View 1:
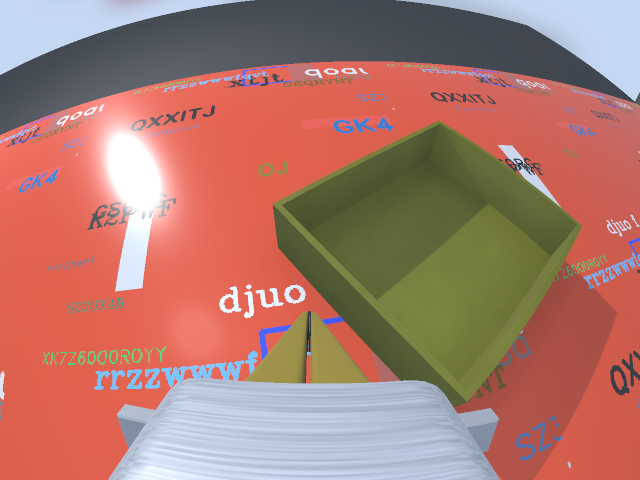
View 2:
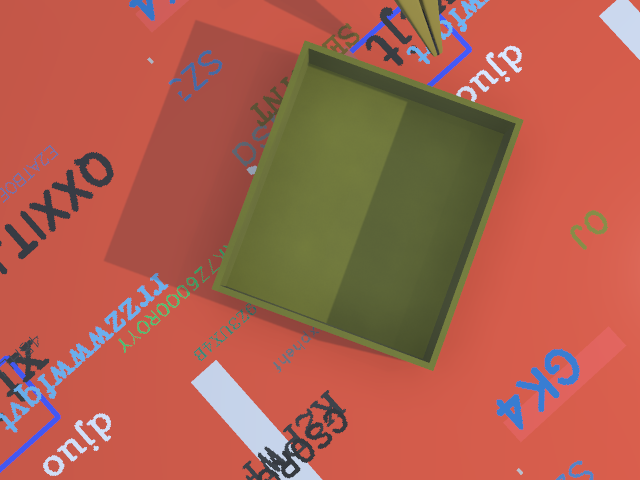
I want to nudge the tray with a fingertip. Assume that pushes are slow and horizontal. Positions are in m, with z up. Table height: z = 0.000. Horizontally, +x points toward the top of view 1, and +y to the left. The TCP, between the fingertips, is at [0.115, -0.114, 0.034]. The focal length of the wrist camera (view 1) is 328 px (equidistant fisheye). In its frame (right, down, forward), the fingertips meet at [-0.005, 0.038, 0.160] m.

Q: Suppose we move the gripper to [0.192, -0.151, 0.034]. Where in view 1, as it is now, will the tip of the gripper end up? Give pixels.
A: [370, 204]

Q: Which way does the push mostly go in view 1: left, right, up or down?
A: up

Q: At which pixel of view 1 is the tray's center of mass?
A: [441, 243]

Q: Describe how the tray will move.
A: It slides, and turns clockwise by about 20° (seen from above).

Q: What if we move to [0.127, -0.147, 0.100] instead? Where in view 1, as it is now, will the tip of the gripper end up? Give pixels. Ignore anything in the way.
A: [401, 209]

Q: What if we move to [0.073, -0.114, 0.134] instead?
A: [304, 301]
